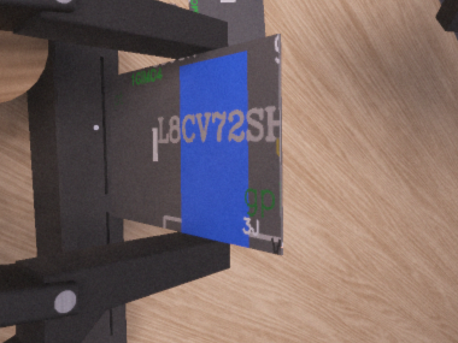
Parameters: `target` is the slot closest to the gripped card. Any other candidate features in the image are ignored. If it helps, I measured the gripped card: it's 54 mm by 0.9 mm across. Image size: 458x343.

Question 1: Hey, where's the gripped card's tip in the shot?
(111, 146)
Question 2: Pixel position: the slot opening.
(104, 126)
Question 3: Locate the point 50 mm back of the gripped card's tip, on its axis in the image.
(190, 145)
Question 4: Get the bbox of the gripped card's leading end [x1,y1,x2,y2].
[110, 80, 113, 212]
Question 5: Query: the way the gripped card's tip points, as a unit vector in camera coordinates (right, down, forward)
[-0.68, 0.01, 0.73]
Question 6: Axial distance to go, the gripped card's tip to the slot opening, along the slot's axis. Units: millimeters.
4.6 mm
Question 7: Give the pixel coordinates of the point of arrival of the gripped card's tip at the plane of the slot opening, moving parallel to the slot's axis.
(106, 144)
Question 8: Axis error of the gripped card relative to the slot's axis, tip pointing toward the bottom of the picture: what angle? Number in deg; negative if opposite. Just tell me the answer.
8.1
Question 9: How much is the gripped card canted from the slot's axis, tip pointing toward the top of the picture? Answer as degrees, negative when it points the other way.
-8.1
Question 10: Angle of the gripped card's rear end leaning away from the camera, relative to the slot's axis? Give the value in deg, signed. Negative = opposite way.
0.8
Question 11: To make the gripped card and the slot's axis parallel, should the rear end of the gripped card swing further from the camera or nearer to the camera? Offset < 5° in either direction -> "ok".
ok
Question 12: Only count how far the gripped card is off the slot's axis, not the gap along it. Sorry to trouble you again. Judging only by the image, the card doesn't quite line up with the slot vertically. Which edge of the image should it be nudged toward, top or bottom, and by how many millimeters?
Top, 6.6 mm
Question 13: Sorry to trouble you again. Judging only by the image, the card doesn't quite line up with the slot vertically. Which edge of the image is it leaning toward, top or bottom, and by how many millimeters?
Bottom, 6.6 mm
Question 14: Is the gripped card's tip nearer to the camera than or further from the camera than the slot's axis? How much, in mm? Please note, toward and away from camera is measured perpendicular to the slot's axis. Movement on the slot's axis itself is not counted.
further, 3.0 mm
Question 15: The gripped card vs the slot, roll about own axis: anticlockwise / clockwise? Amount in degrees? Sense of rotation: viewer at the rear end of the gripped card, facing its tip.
clockwise, 5.1°
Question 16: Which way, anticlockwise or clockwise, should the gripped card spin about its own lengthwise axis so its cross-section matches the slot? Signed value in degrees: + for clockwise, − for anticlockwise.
-5.1
